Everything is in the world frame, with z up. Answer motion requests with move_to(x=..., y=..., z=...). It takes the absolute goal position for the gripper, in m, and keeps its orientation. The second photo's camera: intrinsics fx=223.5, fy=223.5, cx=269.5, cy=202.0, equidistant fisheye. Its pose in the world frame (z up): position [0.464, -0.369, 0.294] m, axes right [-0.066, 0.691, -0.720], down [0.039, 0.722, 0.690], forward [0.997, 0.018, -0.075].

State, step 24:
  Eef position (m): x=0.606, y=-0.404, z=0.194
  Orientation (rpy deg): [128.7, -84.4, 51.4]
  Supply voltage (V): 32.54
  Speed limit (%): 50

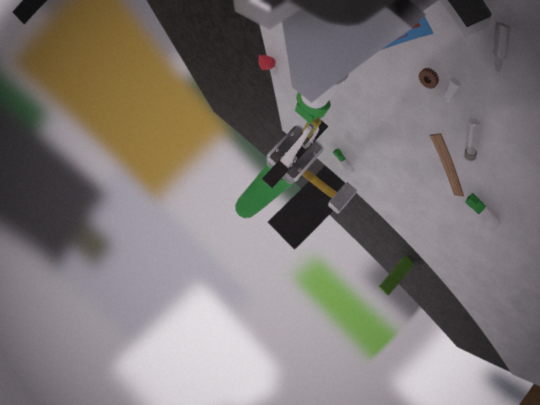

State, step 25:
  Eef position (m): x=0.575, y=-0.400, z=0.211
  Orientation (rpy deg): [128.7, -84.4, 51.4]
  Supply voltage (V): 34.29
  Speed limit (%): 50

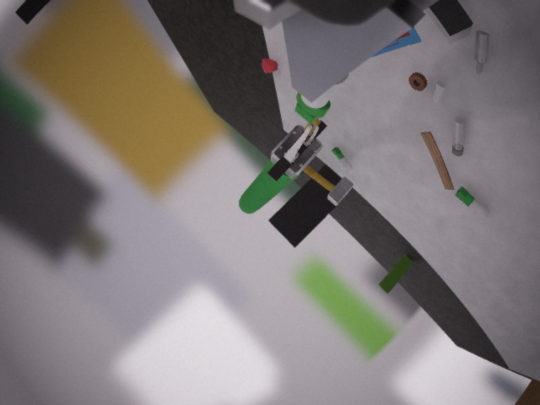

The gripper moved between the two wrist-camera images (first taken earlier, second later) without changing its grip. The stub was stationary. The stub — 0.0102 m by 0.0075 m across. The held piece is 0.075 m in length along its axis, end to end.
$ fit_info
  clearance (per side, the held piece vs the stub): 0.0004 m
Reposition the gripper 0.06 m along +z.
move_to(x=0.575, y=-0.400, z=0.271)

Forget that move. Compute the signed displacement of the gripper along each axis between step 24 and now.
x=-0.031, y=0.004, z=0.017
